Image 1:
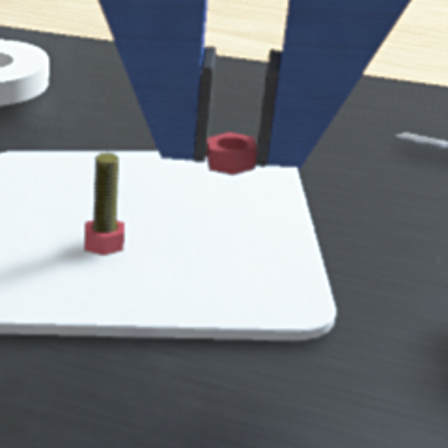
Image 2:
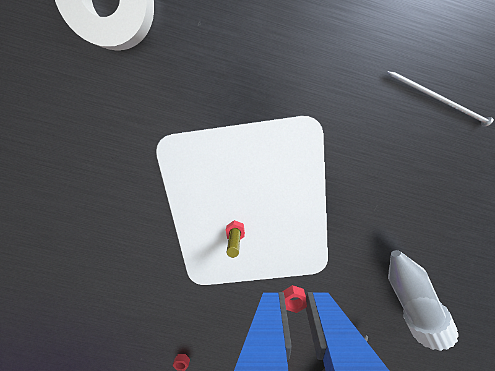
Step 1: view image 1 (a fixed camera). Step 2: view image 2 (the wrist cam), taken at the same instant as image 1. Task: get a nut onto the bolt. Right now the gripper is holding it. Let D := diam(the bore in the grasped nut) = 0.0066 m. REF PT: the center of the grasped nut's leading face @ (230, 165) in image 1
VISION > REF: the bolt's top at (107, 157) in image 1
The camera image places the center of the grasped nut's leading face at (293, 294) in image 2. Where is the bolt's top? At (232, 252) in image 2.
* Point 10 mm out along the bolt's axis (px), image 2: (230, 266)
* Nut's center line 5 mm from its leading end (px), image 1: (232, 143)
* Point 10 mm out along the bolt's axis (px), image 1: (108, 116)
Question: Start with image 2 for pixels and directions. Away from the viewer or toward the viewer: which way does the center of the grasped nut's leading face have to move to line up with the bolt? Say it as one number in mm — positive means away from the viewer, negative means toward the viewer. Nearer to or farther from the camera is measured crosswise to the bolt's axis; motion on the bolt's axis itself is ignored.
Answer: -19
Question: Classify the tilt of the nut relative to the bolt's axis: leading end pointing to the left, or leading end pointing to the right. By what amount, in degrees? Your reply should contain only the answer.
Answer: Right, 1 degree
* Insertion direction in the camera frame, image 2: [0.02, -0.32, 0.95]
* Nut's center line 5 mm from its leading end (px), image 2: (295, 303)
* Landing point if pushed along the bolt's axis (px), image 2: (291, 283)
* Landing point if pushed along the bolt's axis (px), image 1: (227, 197)
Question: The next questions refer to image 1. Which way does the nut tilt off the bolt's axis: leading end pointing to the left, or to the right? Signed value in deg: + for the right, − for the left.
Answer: 1
